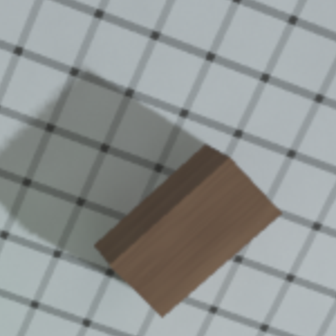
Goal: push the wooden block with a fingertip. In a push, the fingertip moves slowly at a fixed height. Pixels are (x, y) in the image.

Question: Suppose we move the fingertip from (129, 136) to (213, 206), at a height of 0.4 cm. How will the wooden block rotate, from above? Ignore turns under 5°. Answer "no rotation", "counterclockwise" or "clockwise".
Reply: clockwise
